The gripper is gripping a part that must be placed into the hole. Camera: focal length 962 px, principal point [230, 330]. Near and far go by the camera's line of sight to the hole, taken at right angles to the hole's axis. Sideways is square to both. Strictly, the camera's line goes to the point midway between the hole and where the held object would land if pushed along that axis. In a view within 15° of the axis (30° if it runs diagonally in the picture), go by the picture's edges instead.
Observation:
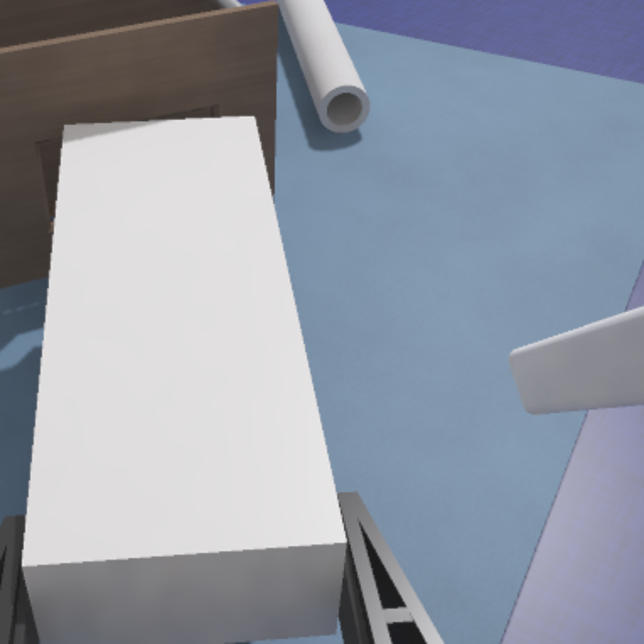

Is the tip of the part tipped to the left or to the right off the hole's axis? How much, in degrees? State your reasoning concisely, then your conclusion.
Tip at [162, 163]
50 mm back along its center line: [170, 304]
If it were straight, that would be at [255, 288]
The difference has a component of 77.6 px to the left
At about 5.44 px/mm, that's 77.6 / 5.44 = 14.3 mm
Its rear end leans asin(14.3 / 50) = 17° that way, so its tip points to the right
Final answer: 17 deg right

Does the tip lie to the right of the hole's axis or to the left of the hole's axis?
right

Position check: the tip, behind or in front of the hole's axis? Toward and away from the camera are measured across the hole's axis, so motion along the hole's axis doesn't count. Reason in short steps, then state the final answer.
Tip at [162, 163], hole at [133, 168]
Gap along the axis ≈ 8.5 mm
Pushed straight in, it lands at [149, 145]
Its miss has a component of 8.9 px toward the viewer
Scale that way ≈ 3.7 px/mm
Offset = 8.9 / 3.7 = 2.4 mm
Final answer: in front

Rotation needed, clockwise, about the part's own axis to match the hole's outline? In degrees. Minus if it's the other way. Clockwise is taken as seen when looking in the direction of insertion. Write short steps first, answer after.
Across its tip, its midline runs from [69, 167] to [253, 158]
Matched to the hole, that would run from [69, 167] to [253, 158]
So it's rolled about 0°
Final answer: 0
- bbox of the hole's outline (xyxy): [39, 108, 216, 227]
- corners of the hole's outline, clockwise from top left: [39, 145], [215, 108], [216, 189], [52, 227]
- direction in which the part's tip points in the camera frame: [-0.08, -0.65, 0.76]
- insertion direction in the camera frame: [-0.40, -0.59, 0.71]
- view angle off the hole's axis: 34 deg
